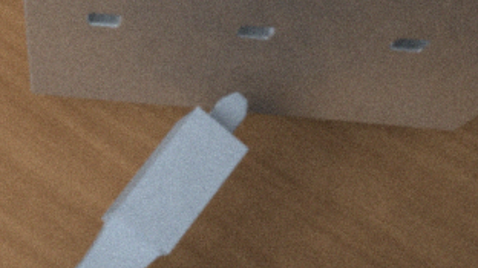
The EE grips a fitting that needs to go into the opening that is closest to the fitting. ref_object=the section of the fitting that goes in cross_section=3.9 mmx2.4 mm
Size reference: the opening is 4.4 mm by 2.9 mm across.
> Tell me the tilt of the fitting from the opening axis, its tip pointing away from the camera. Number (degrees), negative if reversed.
10

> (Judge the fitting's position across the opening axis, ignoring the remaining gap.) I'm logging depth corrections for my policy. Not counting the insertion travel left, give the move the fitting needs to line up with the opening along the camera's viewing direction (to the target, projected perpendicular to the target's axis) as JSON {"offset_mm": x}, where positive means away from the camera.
{"offset_mm": 0.8}

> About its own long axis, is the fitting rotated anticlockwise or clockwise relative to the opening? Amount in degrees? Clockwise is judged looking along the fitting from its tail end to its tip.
Clockwise, 12°

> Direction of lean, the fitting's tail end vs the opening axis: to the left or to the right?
Left

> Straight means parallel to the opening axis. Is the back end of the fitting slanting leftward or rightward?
It slants leftward.
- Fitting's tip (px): [240, 97]
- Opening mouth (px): [255, 32]
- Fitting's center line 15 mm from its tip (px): [175, 181]
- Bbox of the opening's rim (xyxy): [236, 26, 274, 38]
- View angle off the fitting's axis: 63°
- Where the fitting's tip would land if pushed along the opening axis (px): [244, 30]
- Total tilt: 32°
